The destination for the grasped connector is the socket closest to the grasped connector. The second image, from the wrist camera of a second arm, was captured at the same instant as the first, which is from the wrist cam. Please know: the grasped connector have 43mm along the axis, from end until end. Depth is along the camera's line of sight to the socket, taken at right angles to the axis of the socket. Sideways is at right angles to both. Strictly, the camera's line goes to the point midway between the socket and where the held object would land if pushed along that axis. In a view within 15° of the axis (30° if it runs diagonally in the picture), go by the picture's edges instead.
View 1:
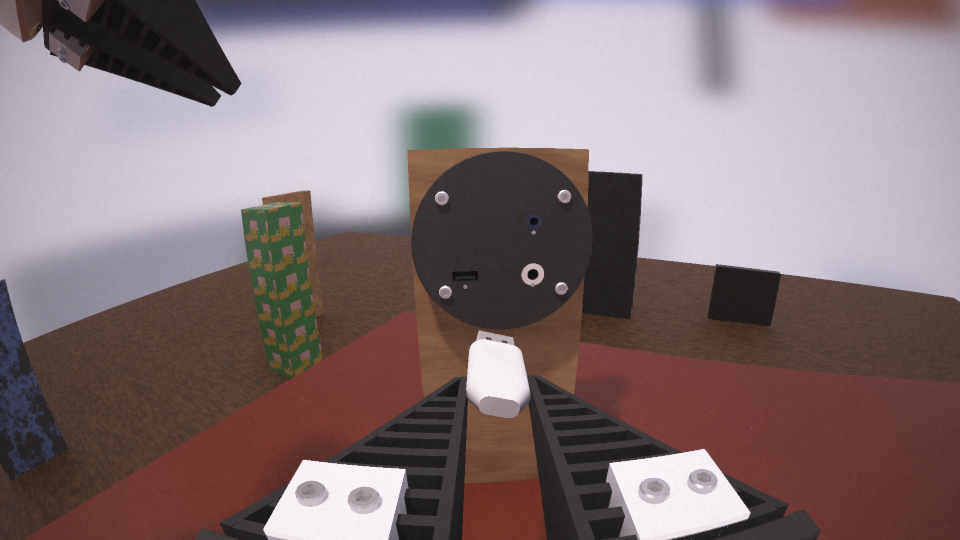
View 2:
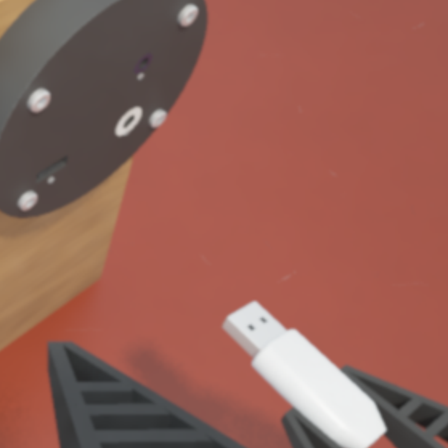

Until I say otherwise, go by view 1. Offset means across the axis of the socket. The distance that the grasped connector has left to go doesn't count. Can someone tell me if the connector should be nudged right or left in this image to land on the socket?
It should be nudged left.
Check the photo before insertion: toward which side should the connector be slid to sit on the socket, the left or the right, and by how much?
The left, 8.6 mm
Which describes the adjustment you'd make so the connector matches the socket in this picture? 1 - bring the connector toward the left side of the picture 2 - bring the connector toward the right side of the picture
1
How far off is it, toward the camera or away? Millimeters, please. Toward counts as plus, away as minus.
-2.4 mm
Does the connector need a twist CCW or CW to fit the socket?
It needs a 14° twist CCW.
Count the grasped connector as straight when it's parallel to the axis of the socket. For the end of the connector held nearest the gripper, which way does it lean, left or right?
left
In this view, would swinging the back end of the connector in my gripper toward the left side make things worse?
Yes
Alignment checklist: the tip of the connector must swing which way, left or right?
left
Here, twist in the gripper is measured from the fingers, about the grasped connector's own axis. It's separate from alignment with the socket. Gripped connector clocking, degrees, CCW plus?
-14°
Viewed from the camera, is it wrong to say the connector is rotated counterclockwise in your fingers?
Yes
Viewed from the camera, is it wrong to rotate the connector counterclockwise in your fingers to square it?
No
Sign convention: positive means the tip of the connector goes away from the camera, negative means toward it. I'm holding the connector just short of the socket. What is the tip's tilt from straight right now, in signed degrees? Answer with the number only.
4
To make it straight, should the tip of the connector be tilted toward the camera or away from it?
The tip should be tilted 4° toward the camera.
